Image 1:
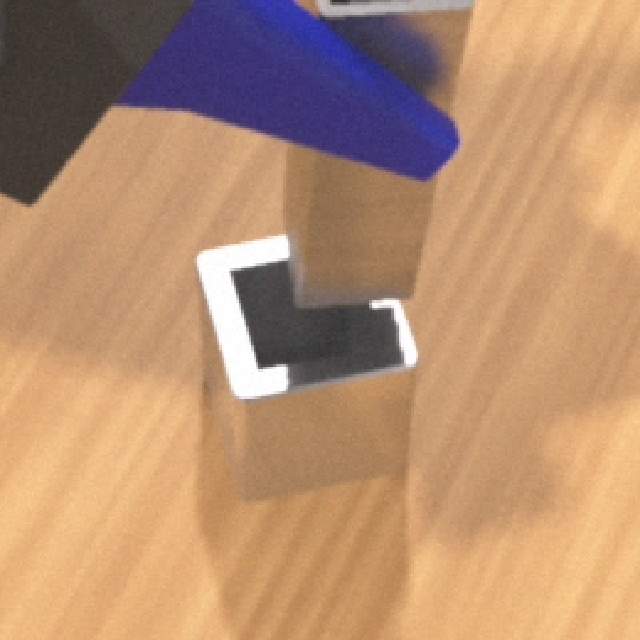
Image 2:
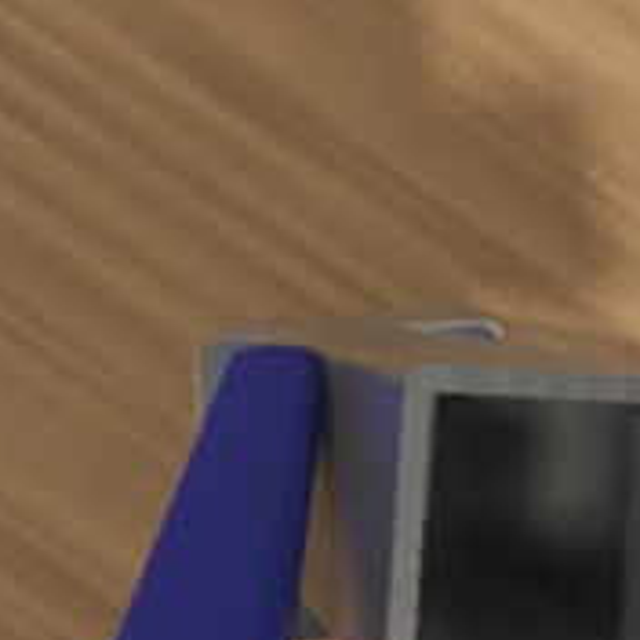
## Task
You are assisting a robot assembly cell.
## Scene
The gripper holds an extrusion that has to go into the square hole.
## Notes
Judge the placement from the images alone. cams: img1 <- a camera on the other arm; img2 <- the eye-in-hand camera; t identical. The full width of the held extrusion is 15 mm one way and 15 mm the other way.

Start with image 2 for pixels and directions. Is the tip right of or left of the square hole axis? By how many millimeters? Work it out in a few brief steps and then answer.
Tip at (350, 428), square hole at (358, 485)
Gap along the axis ≈ 8.9 mm
Pushed straight in, it lands at (347, 415)
Its miss has a component of 10.9 px left
Scale that way ≈ 12.88 px/mm
Offset = 10.9 / 12.88 = 0.8 mm
Answer: 0.8 mm left
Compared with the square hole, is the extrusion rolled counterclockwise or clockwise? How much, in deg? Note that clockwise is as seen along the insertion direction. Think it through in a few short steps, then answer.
Across its tip, its midline runs from (343, 532) to (357, 324)
Matched to the square hole, that would run from (356, 531) to (343, 325)
So it's rolled about 8° clockwise
Answer: 8° clockwise
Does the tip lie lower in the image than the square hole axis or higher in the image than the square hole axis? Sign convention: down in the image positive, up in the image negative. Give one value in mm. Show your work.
Tip at (350, 428), square hole at (358, 485)
Gap along the axis ≈ 8.9 mm
Pushed straight in, it lands at (347, 415)
Its miss has a component of 70.0 px up in the image
Scale that way ≈ 12.96 px/mm
Offset = 70.0 / 12.96 = 5.4 mm
Answer: -5.4
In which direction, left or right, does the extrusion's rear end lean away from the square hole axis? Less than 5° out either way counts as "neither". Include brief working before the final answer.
Tip at (350, 428)
50 mm back along its center line: (538, 531)
If it were straight, that would be at (378, 550)
The difference has a component of 161.3 px right
At about 22.02 px/mm, that's 161.3 / 22.02 = 7.3 mm
Its rear end leans asin(7.3 / 50) = 8° that way, so its tip points left
Answer: Right
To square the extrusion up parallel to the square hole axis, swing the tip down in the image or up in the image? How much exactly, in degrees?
1° up
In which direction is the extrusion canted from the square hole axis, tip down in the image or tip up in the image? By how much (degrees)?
1° down
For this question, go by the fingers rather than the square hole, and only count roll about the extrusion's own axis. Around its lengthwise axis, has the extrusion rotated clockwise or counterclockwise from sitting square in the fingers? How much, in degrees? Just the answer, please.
0°
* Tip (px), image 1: (347, 250)
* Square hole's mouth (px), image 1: (305, 307)
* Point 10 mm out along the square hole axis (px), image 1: (306, 256)
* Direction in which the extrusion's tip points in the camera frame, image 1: [-0.05, 0.31, 0.95]
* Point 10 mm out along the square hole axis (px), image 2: (362, 505)
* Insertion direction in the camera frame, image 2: [-0.05, 0.05, 1.00]
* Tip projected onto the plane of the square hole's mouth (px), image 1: (345, 296)
